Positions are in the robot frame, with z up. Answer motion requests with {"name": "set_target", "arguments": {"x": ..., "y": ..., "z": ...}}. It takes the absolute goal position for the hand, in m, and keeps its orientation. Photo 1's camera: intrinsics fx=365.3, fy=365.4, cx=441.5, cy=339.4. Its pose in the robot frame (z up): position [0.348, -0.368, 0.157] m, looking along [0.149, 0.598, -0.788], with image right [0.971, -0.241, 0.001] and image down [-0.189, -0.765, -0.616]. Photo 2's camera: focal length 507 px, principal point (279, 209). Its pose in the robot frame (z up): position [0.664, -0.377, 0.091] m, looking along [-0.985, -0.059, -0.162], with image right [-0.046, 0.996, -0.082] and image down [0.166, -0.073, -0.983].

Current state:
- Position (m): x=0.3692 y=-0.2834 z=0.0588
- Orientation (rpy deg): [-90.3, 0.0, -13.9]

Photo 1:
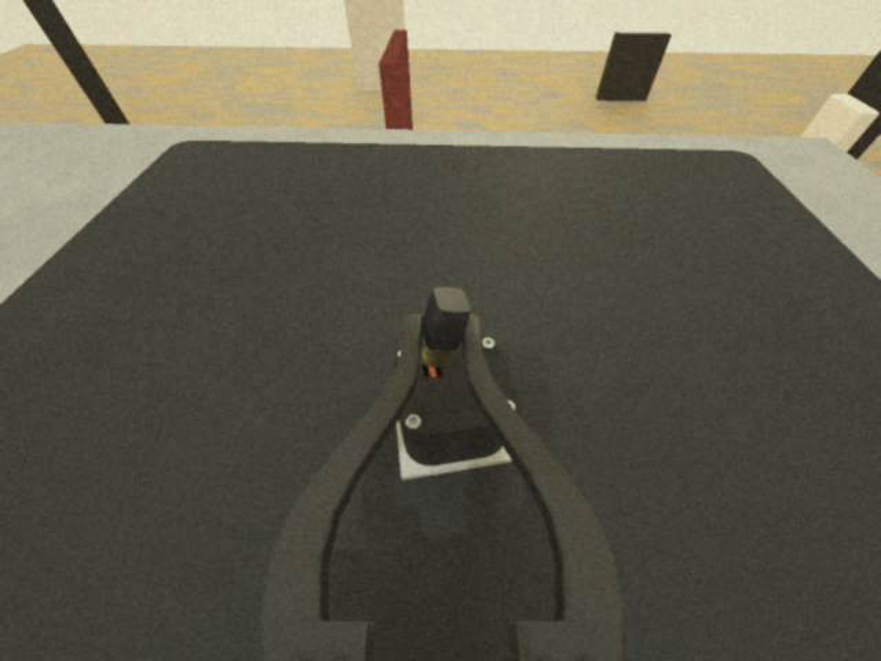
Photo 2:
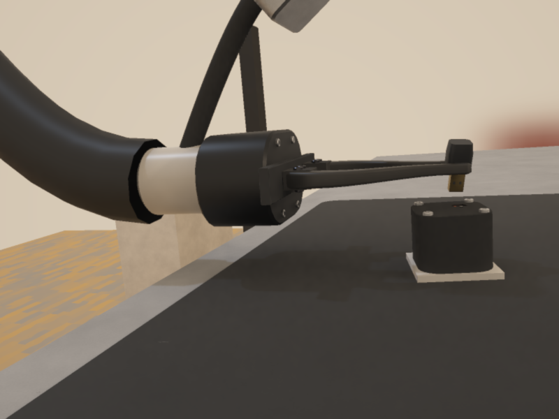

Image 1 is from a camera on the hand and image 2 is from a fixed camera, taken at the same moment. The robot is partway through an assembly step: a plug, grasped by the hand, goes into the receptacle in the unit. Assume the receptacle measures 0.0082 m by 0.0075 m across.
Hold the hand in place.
{"name": "set_target", "arguments": {"x": 0.3692, "y": -0.2834, "z": 0.0588}}
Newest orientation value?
[-90.3, 0.0, -13.9]
